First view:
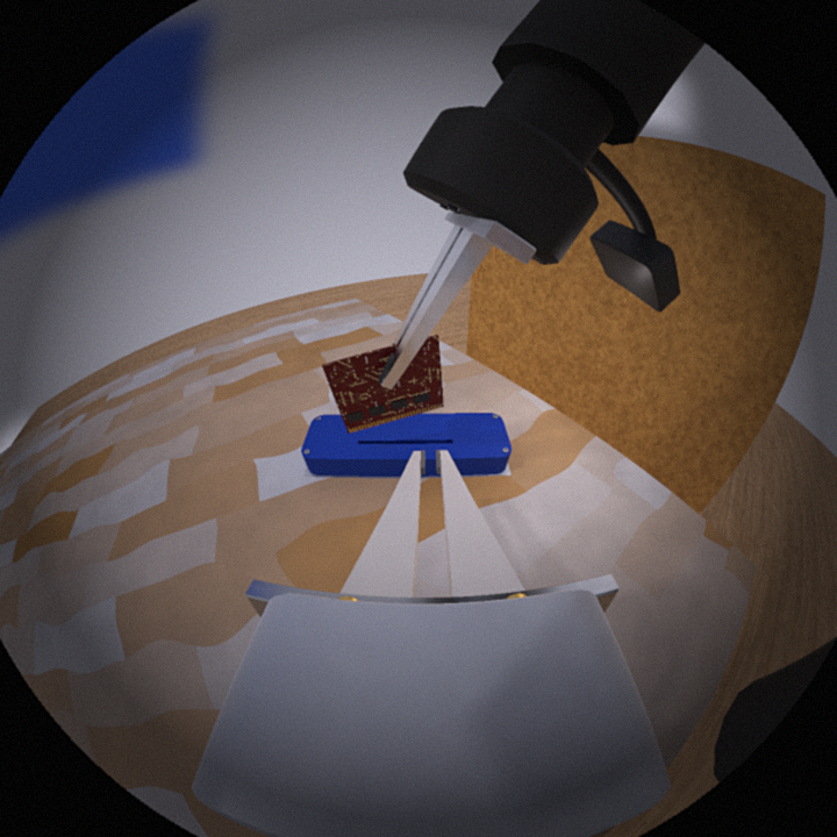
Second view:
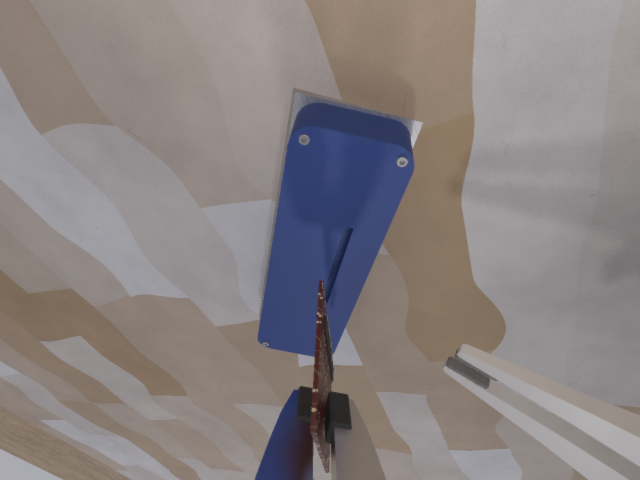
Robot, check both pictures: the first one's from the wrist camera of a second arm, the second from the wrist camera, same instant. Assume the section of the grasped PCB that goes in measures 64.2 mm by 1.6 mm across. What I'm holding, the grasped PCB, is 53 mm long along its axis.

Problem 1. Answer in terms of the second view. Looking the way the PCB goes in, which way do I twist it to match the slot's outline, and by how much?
Clockwise, 15°

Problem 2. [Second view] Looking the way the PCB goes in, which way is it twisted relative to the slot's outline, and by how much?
Counterclockwise, 15°

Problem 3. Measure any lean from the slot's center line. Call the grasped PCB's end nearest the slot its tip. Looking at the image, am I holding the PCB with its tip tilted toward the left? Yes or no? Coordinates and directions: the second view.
Yes

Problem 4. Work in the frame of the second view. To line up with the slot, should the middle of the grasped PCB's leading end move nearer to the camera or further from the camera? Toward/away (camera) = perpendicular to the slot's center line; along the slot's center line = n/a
nearer

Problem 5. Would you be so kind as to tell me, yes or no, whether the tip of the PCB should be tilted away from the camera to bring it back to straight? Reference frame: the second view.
Yes

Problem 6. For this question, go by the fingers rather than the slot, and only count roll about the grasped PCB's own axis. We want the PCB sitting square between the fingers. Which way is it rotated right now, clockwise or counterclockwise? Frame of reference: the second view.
Right now it's rotated counterclockwise, by 14°.
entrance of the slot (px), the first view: (405, 442)
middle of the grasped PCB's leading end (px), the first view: (396, 419)
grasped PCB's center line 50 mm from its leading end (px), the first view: (381, 354)
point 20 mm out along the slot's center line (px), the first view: (403, 420)
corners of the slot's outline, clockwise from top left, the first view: (358, 440), (452, 439), (453, 443), (357, 444)
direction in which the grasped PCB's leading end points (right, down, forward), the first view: [0.11, 0.70, 0.71]
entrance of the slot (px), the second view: (332, 277)
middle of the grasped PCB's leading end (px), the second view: (326, 321)
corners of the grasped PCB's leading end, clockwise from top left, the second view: (319, 281), (323, 281), (332, 350), (329, 350)
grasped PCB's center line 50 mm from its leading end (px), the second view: (321, 445)
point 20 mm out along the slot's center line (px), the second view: (328, 312)
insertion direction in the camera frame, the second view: [0.10, -0.69, 0.72]
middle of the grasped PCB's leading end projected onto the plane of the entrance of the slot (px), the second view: (330, 284)
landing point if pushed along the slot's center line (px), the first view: (398, 442)

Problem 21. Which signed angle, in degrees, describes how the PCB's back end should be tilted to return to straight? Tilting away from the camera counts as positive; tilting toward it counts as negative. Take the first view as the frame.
+4°
